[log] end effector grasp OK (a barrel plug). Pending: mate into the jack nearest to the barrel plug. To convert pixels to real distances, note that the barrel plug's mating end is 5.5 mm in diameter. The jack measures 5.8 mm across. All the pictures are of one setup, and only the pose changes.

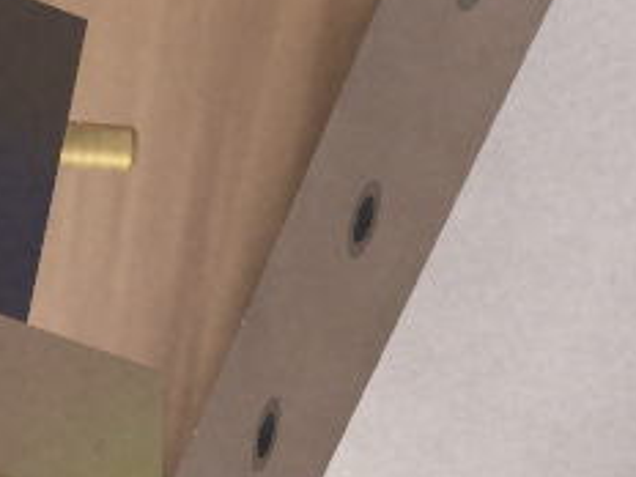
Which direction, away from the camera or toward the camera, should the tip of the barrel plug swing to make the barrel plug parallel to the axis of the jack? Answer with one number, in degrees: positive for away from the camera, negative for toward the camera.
+3
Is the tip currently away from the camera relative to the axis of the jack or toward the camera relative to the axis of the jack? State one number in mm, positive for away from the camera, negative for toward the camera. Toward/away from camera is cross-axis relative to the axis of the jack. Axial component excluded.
+4
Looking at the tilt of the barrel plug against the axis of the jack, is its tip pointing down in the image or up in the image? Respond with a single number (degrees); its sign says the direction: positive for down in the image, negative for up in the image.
-13
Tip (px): [136, 149]
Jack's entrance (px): [364, 219]
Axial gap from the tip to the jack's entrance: 28 mm

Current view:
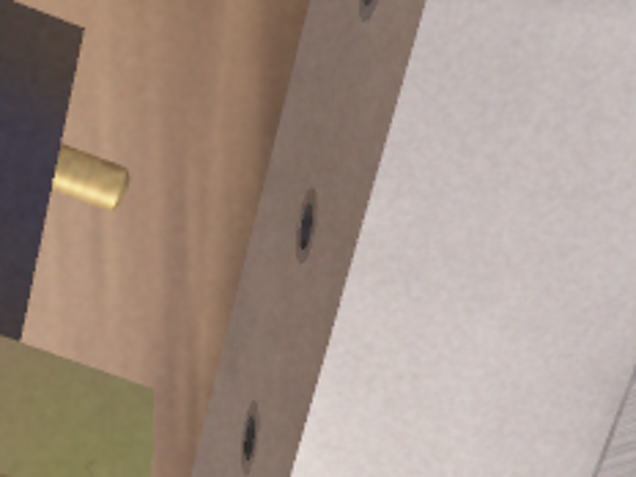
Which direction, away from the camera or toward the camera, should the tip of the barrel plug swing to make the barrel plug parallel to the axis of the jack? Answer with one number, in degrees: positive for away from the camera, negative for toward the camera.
-3
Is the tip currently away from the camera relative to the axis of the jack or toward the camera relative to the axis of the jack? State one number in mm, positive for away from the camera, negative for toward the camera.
-4
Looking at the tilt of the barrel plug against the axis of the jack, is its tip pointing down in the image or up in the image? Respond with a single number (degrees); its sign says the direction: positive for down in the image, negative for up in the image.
+11
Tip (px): [124, 191]
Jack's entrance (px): [306, 226]
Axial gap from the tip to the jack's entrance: 23 mm

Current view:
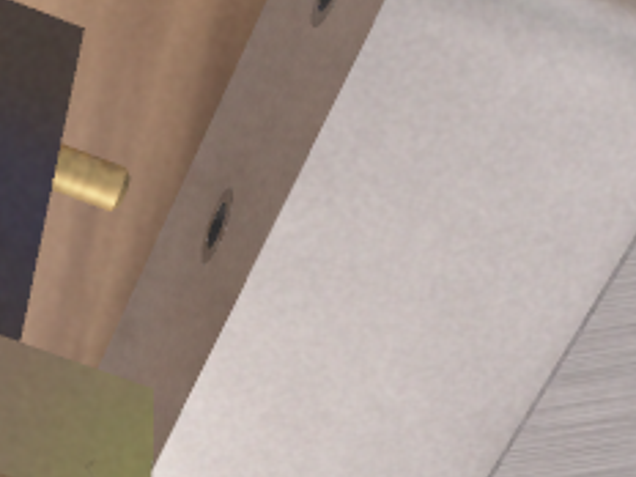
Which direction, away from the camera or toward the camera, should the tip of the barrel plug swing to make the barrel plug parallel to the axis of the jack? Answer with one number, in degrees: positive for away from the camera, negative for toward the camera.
0
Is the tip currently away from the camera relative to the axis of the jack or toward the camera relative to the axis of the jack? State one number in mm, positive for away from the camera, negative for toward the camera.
0
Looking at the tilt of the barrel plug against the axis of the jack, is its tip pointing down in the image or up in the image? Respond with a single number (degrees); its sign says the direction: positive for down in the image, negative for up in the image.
0
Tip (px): [124, 191]
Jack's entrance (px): [216, 225]
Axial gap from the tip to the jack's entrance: 12 mm

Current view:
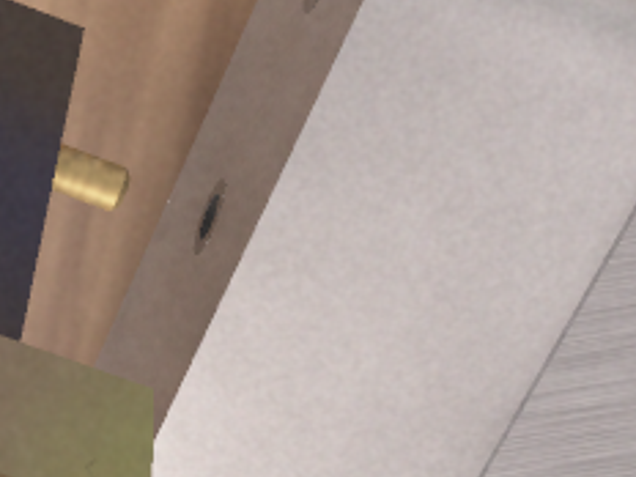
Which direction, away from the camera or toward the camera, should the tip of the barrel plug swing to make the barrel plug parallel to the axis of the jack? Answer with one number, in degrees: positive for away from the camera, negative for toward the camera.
-1
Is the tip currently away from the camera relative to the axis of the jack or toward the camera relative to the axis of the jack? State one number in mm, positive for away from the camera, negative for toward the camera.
+1
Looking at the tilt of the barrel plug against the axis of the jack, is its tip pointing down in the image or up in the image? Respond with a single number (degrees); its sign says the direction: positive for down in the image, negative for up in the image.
0
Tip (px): [124, 191]
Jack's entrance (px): [209, 216]
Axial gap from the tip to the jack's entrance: 10 mm

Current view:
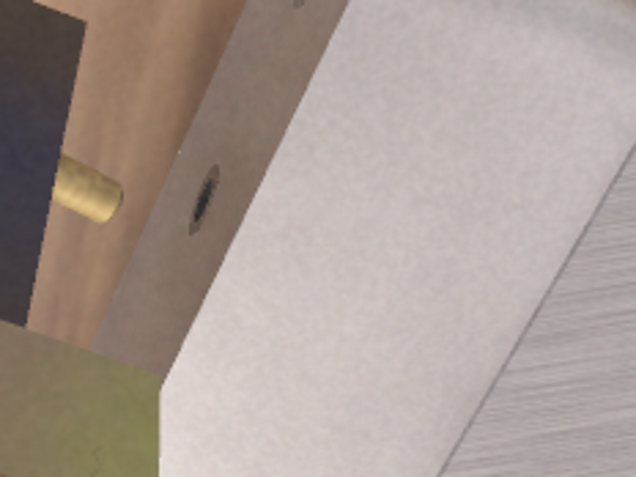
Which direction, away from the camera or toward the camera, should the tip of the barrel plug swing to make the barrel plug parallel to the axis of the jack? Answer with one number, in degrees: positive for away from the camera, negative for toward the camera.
-15
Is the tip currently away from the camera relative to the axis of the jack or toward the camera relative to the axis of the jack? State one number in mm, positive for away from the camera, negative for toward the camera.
-1
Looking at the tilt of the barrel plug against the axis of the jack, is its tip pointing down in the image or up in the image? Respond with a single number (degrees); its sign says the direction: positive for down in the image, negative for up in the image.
+6
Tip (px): [114, 205]
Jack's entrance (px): [204, 199]
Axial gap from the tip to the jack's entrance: 11 mm
